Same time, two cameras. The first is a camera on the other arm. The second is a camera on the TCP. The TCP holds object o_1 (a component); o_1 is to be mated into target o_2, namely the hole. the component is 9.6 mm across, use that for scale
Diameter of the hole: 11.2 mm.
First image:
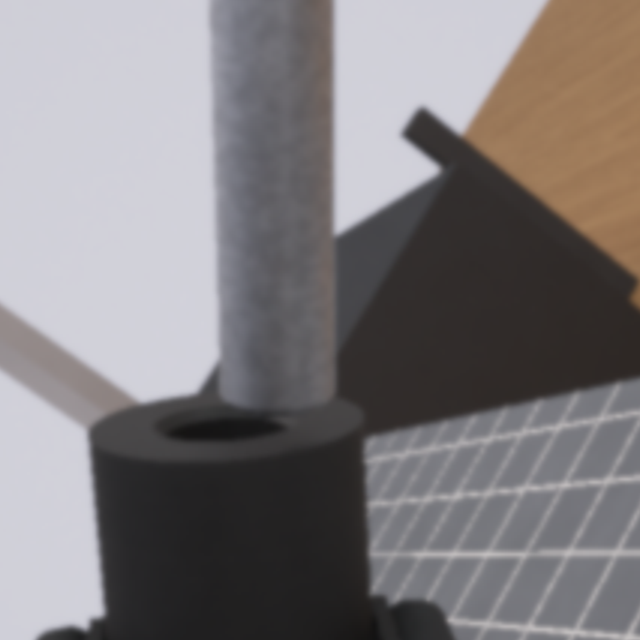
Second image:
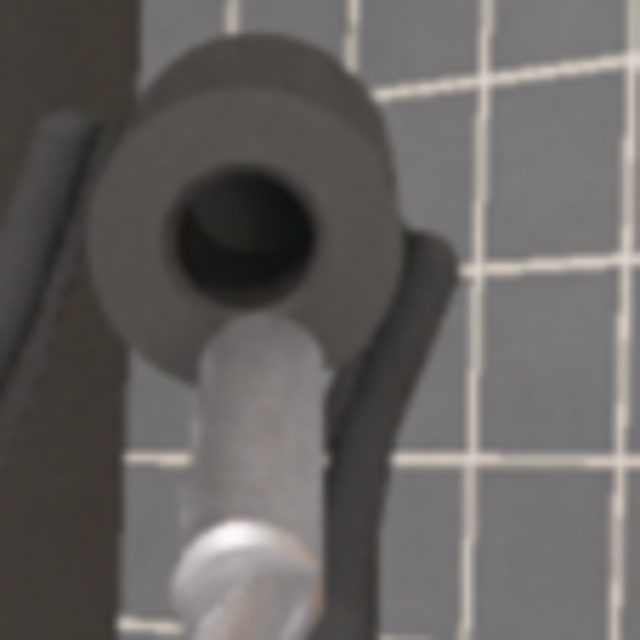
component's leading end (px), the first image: [277, 401]
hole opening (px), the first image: [226, 422]
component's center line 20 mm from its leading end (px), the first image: [274, 164]
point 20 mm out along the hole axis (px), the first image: [210, 200]
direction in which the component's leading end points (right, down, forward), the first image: [0.01, 0.95, 0.32]
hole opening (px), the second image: [245, 244]
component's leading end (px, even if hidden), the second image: [262, 367]
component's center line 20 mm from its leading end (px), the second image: [256, 465]
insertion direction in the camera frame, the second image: [0.00, -0.29, 0.96]
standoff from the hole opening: 4 mm
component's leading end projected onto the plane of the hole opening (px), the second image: [263, 356]
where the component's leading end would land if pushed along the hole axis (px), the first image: [279, 442]

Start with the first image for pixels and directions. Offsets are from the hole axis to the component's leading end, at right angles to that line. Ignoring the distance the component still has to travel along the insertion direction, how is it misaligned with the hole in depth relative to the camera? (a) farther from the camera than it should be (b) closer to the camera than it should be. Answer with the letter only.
b

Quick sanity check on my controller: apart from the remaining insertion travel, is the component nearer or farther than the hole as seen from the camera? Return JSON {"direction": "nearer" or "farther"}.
{"direction": "nearer"}

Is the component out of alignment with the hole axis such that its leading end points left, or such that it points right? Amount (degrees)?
2.3 degrees left

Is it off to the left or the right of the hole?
right

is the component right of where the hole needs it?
yes

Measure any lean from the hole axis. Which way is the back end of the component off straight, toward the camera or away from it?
Toward the camera, by 5.7°.

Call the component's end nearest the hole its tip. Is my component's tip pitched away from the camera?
Yes.
